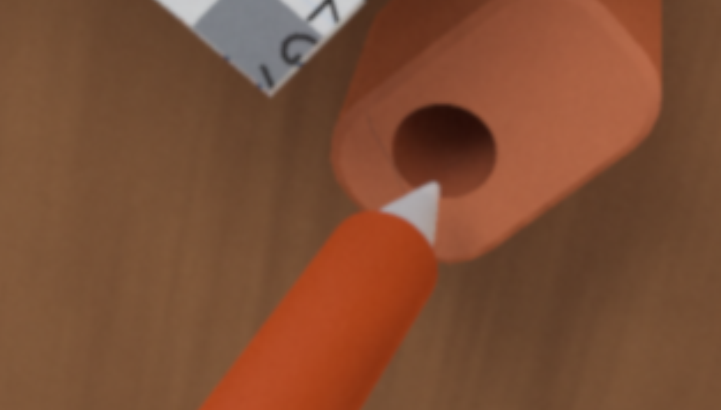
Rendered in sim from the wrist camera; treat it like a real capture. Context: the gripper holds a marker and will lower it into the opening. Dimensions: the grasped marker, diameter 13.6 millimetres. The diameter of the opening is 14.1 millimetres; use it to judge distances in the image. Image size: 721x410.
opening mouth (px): x=444, y=151
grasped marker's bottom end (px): x=434, y=187
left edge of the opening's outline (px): x=392, y=139
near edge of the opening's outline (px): x=454, y=104
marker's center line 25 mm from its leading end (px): x=374, y=274
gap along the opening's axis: 9.1 mm
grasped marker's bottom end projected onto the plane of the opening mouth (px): x=441, y=155
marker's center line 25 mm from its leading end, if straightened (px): x=411, y=286
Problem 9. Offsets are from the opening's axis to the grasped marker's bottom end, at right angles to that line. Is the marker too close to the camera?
No.
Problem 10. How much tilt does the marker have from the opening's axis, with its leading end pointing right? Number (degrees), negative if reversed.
10
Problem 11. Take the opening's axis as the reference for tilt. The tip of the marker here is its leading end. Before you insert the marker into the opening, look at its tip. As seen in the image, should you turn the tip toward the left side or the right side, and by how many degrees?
The left side, 10 degrees
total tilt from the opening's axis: 11 deg
